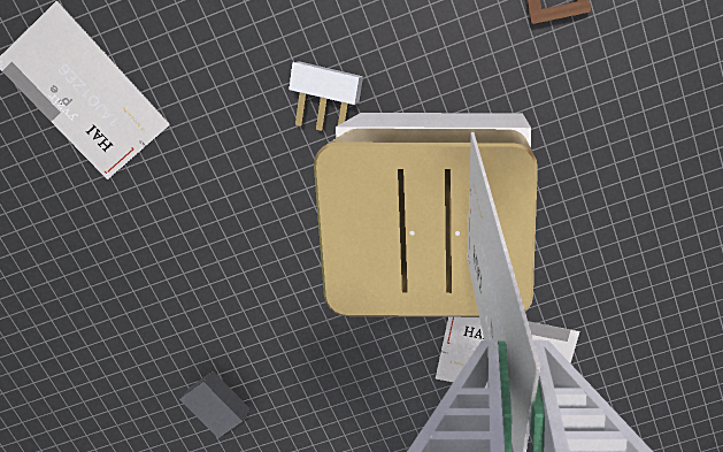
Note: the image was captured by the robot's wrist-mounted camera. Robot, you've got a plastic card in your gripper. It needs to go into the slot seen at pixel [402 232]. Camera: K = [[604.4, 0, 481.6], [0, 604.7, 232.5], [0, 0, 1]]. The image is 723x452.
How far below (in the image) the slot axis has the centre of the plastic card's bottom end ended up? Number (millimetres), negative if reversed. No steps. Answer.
-27
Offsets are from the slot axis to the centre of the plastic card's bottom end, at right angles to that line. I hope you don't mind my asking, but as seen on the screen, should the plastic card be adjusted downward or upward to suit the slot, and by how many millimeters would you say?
Downward, 27 mm
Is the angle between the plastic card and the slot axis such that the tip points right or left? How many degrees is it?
Left, 10°
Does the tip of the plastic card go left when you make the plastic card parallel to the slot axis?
No
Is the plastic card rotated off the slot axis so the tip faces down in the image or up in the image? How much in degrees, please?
Up, 25°
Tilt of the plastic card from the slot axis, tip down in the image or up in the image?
Up
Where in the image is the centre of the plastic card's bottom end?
(470, 201)
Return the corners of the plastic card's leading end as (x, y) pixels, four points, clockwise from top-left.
(470, 135), (473, 135), (469, 256), (467, 256)
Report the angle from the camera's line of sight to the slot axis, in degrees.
19°
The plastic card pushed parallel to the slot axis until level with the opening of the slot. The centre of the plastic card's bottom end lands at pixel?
(472, 169)
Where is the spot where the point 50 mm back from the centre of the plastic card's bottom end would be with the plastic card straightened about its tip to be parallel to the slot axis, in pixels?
(466, 250)
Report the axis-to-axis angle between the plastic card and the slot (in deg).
27°
